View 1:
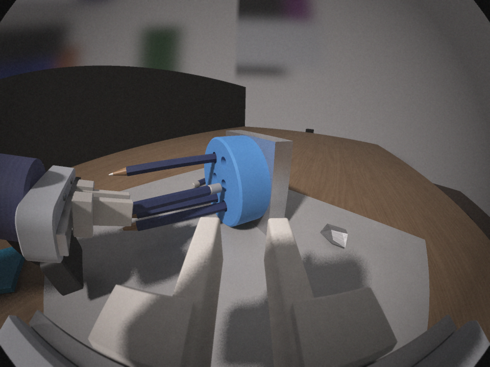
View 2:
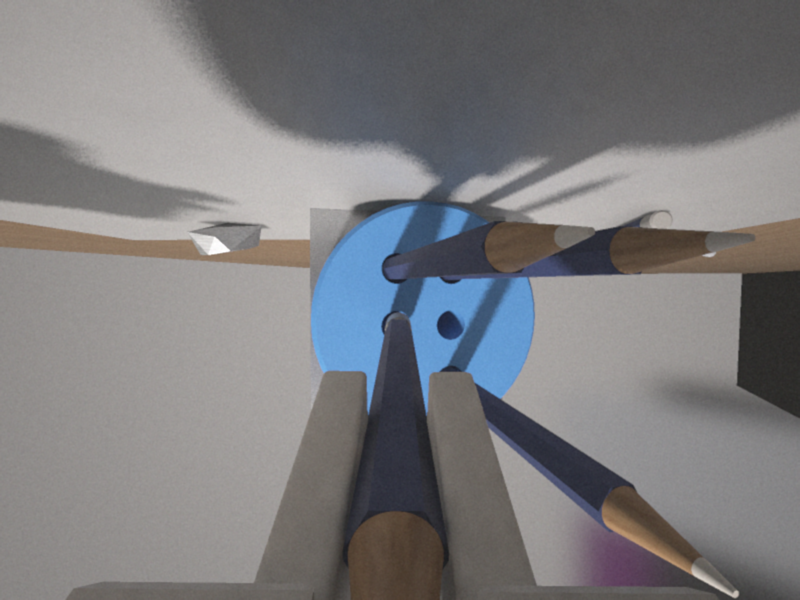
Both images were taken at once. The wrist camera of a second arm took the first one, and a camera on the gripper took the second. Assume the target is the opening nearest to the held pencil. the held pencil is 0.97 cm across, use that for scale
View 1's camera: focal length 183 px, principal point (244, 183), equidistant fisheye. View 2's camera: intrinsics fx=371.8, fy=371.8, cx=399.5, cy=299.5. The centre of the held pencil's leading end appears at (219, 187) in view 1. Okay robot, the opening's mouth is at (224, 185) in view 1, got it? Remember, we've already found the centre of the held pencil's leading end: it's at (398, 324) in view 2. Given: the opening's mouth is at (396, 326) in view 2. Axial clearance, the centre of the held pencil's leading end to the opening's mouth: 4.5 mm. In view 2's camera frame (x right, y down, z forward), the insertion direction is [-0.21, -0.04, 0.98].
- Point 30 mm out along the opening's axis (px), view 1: (195, 191)
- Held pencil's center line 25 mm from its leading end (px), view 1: (198, 192)
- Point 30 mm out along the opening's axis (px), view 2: (414, 336)
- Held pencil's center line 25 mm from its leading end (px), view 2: (398, 337)
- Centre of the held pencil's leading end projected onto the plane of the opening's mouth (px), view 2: (396, 323)
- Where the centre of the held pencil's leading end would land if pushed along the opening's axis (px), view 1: (224, 186)
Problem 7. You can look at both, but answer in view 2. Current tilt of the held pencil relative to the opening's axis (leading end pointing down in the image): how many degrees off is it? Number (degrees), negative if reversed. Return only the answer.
-4
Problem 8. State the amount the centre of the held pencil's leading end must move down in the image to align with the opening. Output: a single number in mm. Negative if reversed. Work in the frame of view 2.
+1
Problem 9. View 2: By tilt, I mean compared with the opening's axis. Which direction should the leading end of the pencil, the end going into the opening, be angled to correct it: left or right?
left
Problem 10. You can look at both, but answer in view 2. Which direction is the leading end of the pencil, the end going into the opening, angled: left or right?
right
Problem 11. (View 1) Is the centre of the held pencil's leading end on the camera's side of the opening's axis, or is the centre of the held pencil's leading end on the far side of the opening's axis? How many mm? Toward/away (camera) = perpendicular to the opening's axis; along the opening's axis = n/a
1 mm to the far side
